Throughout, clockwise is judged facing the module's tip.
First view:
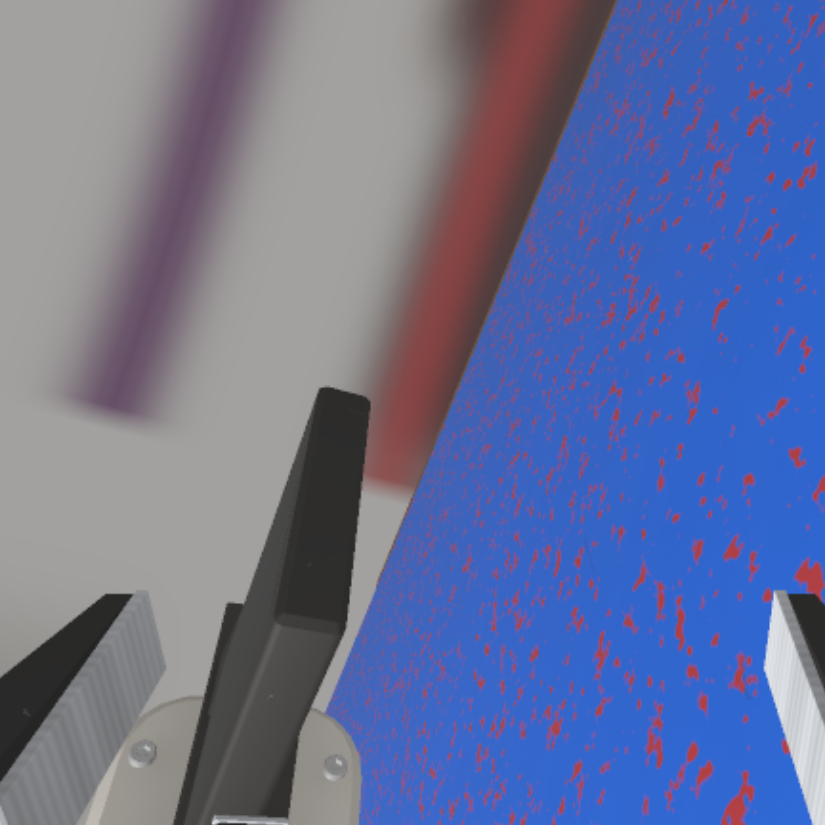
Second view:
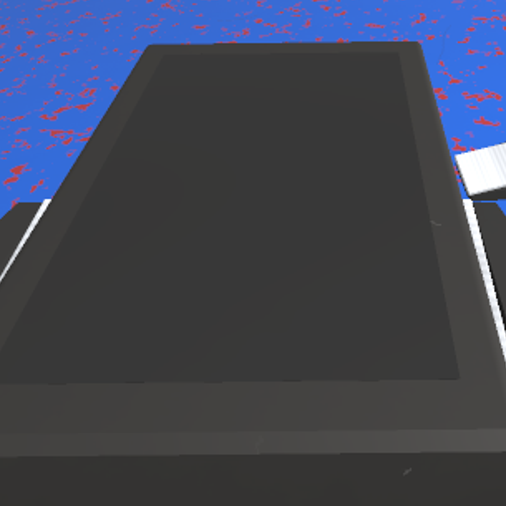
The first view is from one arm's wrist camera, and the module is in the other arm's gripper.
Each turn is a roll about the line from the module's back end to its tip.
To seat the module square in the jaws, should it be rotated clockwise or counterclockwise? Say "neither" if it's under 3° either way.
neither

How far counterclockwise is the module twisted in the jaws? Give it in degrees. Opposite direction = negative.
-0.7
